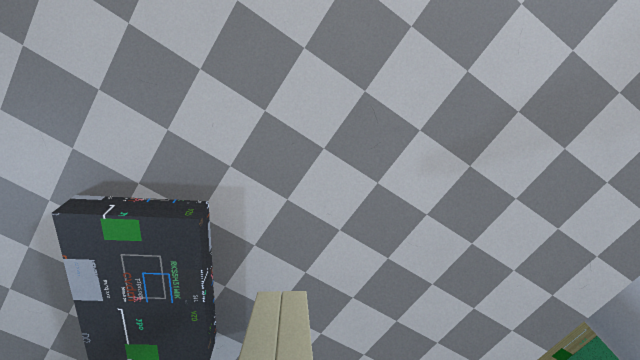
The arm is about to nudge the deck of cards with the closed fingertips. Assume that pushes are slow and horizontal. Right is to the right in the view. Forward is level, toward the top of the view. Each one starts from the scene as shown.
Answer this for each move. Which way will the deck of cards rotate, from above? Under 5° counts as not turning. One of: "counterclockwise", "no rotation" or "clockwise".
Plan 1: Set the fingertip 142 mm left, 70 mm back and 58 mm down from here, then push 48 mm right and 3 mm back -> counterclockwise
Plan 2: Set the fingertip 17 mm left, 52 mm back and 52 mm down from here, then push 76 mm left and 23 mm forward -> no rotation
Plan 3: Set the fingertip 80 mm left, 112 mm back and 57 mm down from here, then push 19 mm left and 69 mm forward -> clockwise
